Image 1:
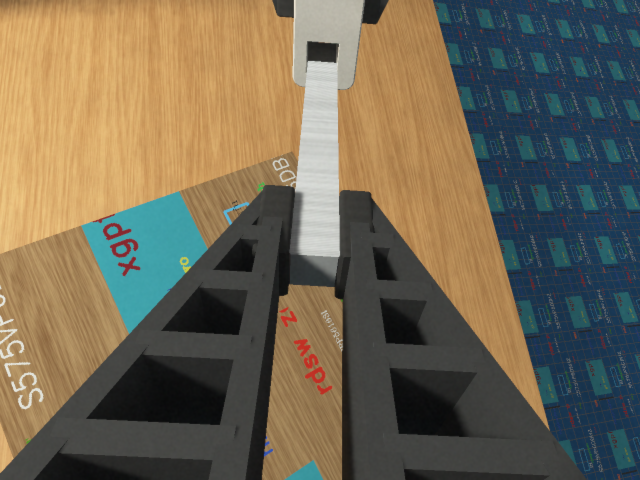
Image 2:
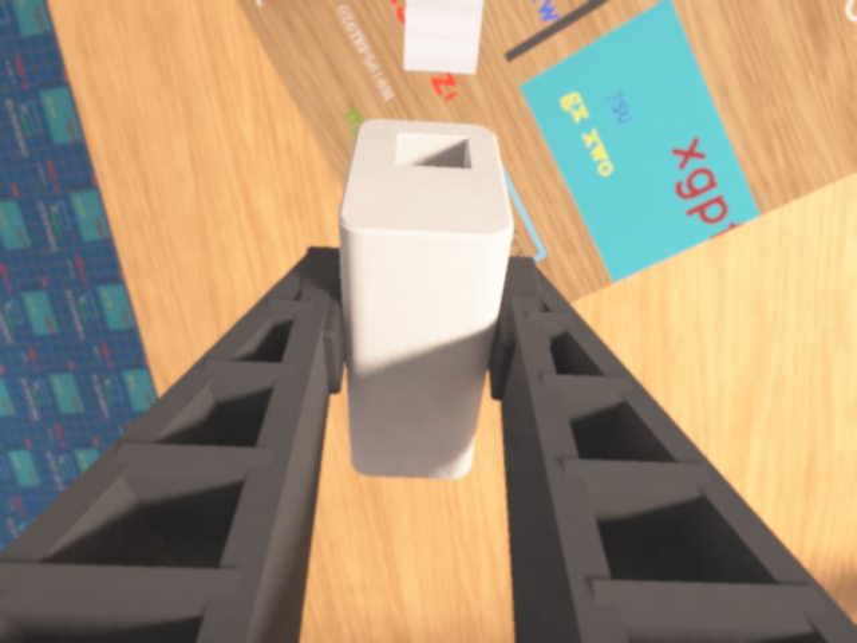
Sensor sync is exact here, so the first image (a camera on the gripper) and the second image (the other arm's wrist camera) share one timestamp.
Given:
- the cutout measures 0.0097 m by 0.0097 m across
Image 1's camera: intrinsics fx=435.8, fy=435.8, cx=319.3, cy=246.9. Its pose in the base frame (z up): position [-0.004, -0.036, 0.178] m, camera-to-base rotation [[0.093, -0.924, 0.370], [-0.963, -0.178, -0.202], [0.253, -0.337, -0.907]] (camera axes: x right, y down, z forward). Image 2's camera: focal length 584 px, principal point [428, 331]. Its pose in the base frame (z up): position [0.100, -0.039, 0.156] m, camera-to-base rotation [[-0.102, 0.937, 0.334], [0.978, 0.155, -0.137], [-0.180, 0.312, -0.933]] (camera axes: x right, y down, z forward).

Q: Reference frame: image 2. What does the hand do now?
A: It's lined up and straight, so slide it straight in.
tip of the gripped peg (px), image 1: [321, 75]
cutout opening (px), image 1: [322, 58]
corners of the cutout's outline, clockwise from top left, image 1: [307, 41], [339, 44], [336, 74], [306, 72]
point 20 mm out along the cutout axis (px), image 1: [320, 88]
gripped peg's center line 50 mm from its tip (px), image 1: [317, 177]
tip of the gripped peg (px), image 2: [439, 60]
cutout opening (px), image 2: [433, 150]
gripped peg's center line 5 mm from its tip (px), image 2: [442, 17]
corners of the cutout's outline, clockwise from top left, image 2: [399, 133], [466, 137], [470, 168], [396, 164]
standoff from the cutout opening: 11.7 mm
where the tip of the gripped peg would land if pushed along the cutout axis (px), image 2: [433, 149]
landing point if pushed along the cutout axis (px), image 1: [322, 59]
